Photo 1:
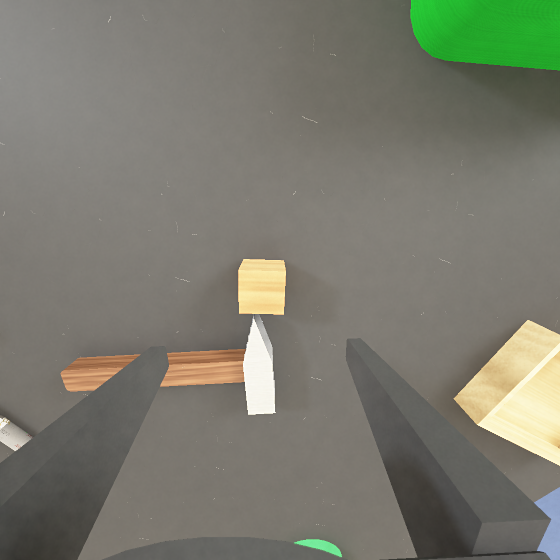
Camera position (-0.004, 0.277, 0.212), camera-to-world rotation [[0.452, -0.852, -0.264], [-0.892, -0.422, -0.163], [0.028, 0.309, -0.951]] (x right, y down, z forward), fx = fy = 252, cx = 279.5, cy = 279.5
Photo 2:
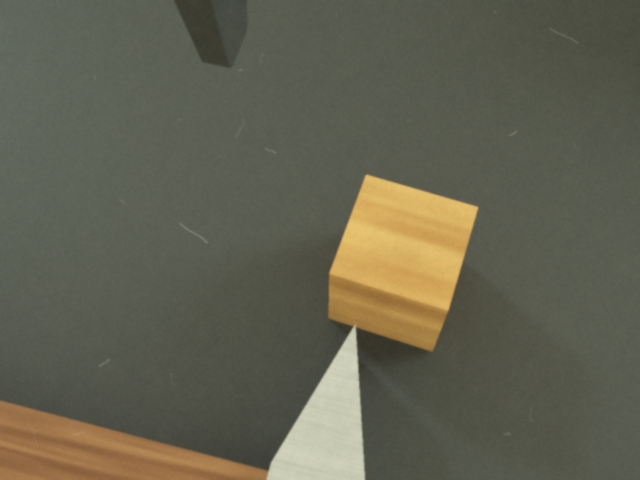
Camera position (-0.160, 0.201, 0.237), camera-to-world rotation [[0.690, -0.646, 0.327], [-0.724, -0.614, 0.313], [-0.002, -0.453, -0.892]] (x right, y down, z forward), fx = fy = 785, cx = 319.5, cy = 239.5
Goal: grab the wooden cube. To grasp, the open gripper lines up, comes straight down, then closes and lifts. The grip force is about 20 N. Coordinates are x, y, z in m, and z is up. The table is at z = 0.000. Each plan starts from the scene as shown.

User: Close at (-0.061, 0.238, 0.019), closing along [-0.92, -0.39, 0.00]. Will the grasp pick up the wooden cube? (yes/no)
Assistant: yes

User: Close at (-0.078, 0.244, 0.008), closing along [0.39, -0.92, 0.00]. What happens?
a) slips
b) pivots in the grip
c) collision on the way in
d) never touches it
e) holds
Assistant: e

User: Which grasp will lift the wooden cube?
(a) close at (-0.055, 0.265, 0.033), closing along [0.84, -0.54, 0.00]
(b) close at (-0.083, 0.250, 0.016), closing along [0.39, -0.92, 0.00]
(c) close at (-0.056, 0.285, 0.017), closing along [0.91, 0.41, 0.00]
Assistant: (b)

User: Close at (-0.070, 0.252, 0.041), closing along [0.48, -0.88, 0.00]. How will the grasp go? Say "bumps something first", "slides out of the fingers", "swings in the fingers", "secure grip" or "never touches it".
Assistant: never touches it
